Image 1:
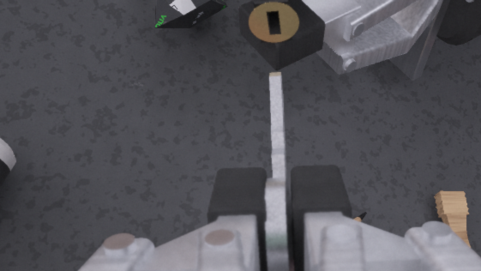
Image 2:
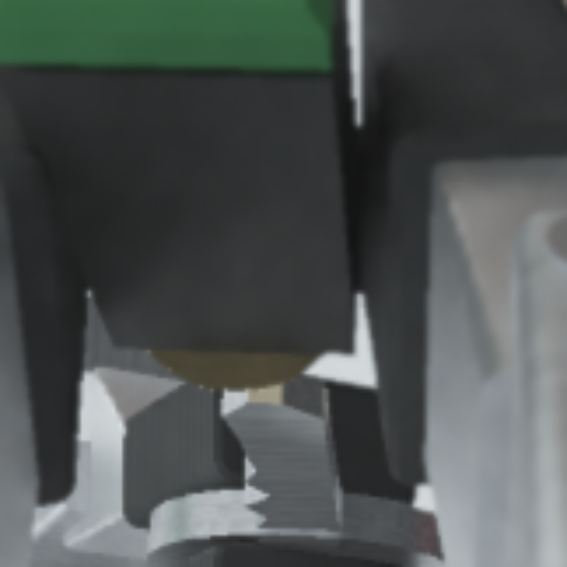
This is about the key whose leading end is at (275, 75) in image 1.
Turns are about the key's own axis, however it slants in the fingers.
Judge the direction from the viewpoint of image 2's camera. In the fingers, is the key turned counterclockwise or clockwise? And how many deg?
Clockwise, 5 deg
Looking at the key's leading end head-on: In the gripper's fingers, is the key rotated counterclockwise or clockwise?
Clockwise
